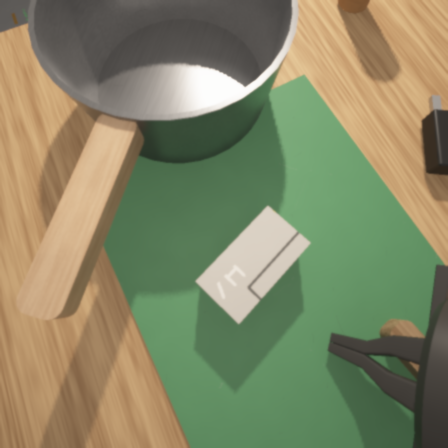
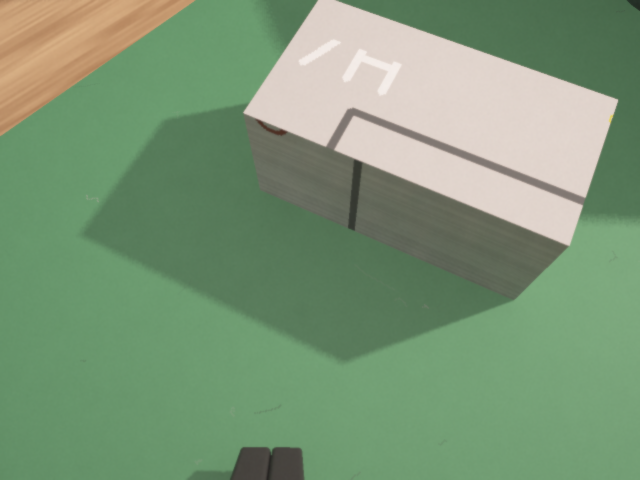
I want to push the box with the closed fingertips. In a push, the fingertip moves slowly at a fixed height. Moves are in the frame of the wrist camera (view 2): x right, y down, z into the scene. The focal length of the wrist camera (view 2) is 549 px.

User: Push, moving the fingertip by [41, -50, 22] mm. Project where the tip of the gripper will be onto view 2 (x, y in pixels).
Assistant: [461, 205]

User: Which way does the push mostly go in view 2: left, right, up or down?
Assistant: up

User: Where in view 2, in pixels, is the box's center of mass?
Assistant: [418, 150]

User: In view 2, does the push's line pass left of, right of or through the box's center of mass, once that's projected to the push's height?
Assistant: Right of it

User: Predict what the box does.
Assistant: It slides, and turns counterclockwise by about 30° (seen from above).
